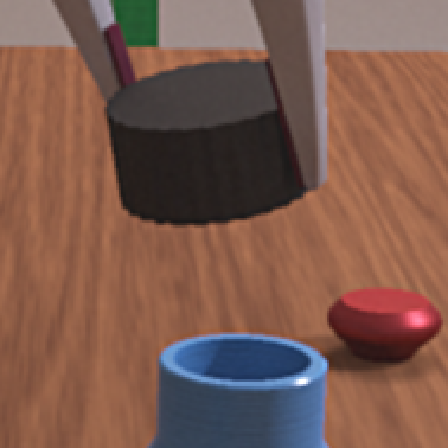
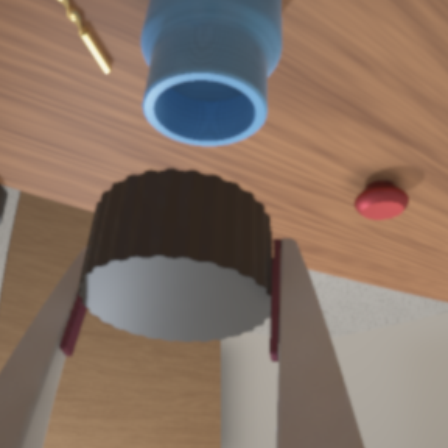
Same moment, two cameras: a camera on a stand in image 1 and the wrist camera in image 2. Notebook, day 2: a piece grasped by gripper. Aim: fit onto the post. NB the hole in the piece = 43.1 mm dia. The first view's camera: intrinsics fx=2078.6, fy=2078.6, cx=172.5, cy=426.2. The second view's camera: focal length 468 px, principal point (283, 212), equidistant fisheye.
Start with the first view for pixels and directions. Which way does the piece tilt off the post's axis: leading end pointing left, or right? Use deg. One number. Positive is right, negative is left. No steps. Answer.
9.1

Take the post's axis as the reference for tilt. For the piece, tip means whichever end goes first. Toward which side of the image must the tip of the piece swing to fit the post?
Left

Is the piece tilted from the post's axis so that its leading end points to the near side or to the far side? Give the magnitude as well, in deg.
Far side, 7.5 deg

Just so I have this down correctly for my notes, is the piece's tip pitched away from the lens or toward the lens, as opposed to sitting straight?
Away

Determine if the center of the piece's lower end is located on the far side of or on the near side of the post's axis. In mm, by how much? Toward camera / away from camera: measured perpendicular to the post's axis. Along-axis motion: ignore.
Near side, 8.8 mm

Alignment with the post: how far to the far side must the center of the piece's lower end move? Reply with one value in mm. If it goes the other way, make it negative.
8.8

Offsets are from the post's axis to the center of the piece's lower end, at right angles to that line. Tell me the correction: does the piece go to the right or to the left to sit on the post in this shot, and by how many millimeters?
To the right, 6.8 millimeters

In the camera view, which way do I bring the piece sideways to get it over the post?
To the right

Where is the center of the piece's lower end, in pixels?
(219, 186)

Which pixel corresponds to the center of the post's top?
(242, 359)

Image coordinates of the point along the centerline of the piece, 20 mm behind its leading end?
(208, 105)

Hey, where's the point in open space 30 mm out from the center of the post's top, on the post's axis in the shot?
(246, 240)

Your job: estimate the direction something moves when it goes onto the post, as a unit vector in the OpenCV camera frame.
[-0.02, 0.94, 0.35]

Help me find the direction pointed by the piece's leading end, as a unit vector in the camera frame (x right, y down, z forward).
[0.14, 0.88, 0.46]

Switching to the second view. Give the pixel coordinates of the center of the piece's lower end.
(182, 227)

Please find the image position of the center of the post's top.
(204, 113)

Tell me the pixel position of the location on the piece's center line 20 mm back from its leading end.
(176, 296)

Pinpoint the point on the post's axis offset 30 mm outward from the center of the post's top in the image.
(197, 194)

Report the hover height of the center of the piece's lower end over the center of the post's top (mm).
45.2 mm

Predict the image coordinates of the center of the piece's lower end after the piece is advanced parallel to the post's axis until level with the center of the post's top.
(195, 92)

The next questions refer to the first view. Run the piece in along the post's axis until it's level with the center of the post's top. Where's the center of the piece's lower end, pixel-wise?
(214, 369)

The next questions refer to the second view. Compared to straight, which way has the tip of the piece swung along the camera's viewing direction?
Away from the camera

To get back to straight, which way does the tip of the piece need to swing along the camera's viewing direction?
Toward the camera

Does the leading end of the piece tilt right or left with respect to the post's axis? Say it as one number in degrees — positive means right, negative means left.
1.2

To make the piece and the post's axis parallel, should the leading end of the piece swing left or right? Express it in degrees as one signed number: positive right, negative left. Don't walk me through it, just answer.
-1.2
